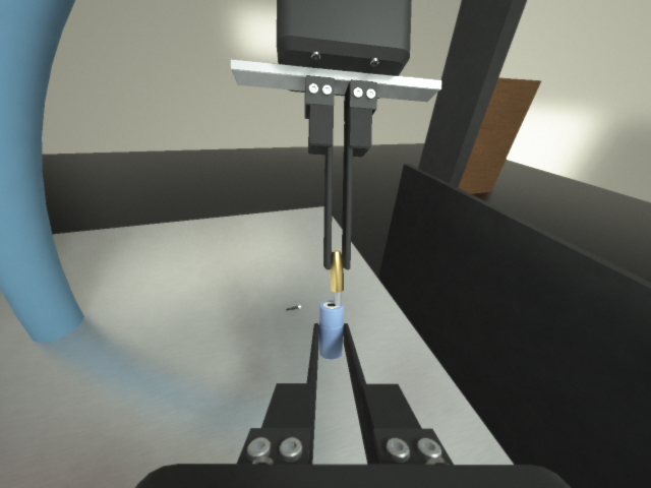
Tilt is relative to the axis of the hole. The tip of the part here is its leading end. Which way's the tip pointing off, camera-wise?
Away from the camera.
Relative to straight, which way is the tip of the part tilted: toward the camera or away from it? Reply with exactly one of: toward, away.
away
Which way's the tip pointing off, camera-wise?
Away from the camera.
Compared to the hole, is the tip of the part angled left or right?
Right.
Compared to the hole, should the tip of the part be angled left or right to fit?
Left.
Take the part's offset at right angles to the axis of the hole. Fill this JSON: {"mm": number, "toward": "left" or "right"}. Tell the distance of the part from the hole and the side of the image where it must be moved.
{"mm": 4.3, "toward": "left"}
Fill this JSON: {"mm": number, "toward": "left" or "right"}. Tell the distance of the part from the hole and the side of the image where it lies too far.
{"mm": 4.3, "toward": "right"}
